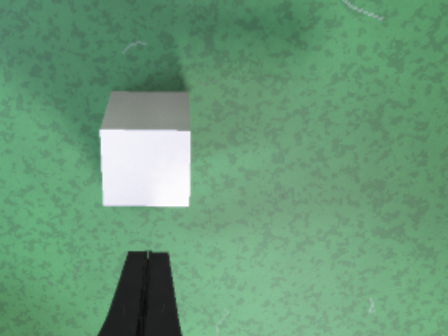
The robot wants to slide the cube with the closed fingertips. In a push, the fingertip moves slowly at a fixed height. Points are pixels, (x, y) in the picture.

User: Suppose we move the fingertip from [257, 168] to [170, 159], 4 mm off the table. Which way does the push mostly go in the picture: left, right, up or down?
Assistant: left

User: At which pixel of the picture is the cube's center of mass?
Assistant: [148, 146]

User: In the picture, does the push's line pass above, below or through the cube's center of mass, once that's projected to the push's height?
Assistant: Below it

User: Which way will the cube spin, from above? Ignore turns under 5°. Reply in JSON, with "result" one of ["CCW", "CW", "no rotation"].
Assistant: {"result": "CW"}
